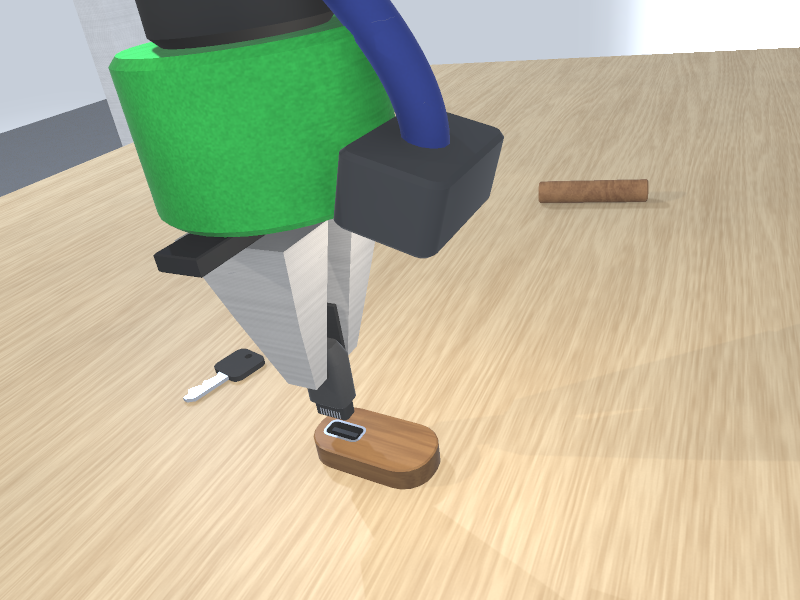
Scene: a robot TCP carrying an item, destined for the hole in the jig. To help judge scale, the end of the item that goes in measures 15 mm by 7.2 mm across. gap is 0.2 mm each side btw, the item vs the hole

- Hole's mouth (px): [344, 430]
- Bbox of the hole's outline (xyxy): [324, 420, 365, 441]
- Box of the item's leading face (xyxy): [316, 402, 356, 421]
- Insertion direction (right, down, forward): [0.12, 0.86, 0.49]
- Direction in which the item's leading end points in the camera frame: [0.11, 0.85, 0.52]
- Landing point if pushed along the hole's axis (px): [339, 428]

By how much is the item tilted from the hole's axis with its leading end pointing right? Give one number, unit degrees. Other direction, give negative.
0

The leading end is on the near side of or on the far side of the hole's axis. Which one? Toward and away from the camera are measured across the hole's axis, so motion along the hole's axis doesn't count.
Far side

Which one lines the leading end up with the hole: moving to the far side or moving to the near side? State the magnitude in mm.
2 mm to the near side

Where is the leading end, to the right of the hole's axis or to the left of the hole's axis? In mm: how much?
2 mm left

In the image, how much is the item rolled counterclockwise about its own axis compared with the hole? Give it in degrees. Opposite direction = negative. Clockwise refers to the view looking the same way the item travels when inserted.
+2
